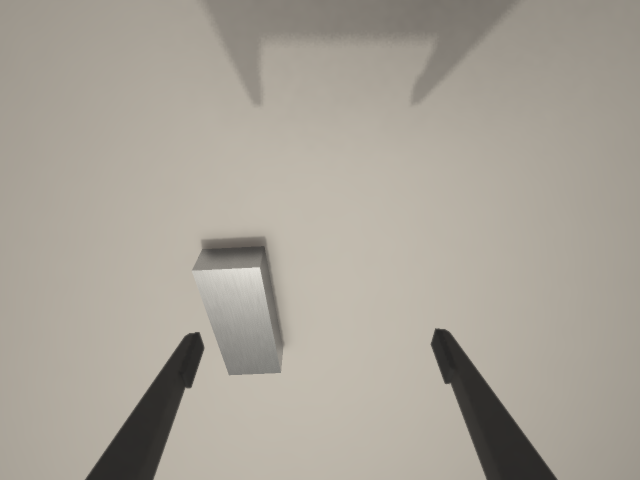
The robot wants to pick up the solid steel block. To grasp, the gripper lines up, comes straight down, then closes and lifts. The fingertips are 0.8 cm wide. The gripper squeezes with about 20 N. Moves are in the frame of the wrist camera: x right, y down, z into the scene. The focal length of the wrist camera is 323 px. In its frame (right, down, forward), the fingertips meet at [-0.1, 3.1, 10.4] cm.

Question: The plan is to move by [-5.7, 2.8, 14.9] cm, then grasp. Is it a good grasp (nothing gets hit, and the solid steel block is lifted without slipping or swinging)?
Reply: Yes

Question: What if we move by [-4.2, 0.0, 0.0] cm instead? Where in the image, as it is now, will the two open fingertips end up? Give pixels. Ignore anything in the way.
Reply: [71, 339] and [301, 335]

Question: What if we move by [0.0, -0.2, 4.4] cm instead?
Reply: [237, 304] and [399, 302]
